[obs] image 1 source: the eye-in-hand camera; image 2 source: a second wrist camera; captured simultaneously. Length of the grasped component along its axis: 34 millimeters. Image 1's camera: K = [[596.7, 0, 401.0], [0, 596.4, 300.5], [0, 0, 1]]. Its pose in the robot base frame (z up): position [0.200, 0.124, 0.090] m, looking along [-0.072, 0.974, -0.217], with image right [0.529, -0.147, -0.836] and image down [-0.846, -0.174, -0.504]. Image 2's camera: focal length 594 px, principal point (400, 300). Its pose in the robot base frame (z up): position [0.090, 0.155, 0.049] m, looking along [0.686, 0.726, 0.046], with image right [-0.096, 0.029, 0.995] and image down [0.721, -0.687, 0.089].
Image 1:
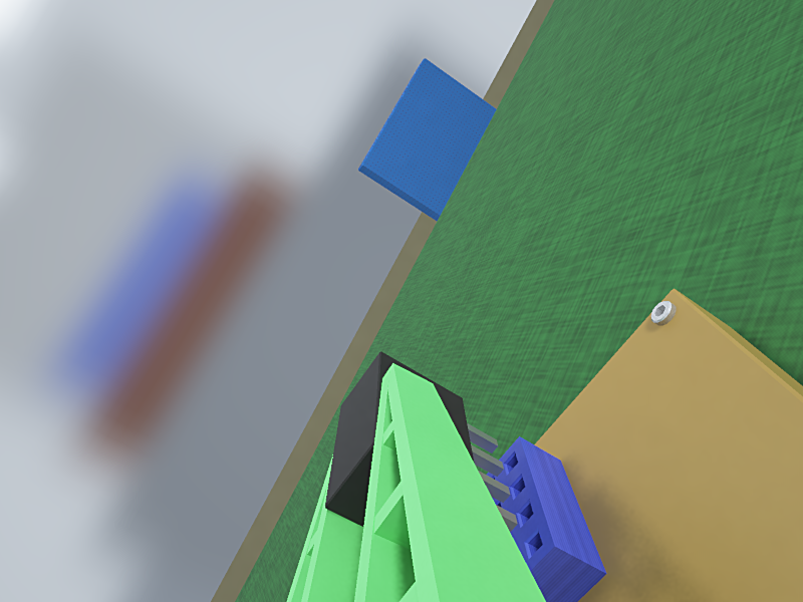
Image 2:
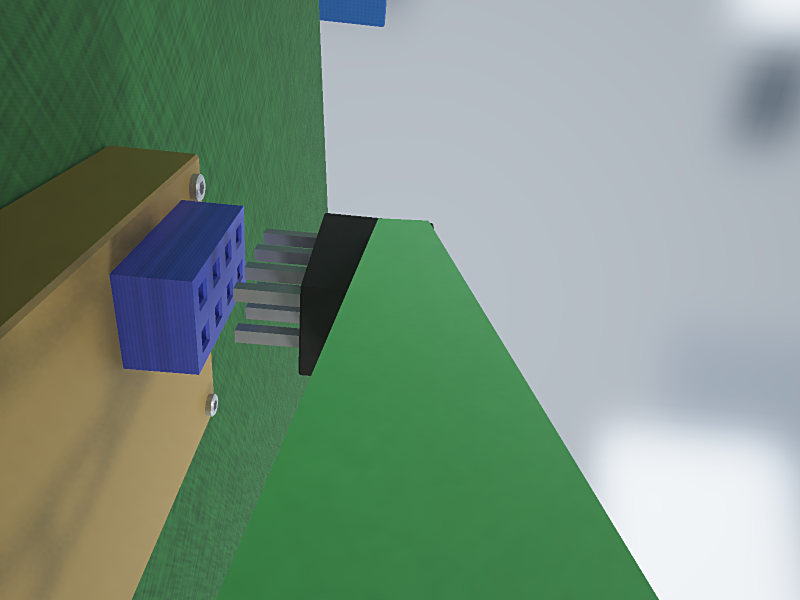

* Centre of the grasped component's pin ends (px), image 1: (491, 494)
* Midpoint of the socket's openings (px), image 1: (509, 512)
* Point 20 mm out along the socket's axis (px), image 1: (430, 470)
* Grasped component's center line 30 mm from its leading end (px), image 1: (371, 429)
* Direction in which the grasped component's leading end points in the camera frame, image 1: [0.84, 0.50, 0.22]
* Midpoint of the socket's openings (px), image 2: (223, 282)
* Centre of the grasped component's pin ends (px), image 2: (251, 280)
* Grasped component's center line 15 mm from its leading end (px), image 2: (332, 287)
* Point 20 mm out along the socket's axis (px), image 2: (333, 292)
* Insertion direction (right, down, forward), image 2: [-0.99, -0.09, -0.05]
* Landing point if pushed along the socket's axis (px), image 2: (226, 278)
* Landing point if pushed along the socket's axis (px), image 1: (508, 503)
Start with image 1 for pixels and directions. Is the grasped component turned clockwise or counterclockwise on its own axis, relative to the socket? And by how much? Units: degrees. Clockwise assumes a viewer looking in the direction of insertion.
0°
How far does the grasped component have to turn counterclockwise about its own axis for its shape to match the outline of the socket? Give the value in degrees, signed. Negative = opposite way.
0
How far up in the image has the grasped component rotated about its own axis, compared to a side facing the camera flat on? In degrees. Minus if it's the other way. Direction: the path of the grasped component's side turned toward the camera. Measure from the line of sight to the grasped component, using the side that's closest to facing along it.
-32
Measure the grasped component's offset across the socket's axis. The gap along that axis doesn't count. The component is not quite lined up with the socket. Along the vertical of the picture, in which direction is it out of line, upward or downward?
Upward
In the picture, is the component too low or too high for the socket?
It's too high in the picture.
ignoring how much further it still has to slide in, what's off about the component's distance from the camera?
it's too far
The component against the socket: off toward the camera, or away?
away
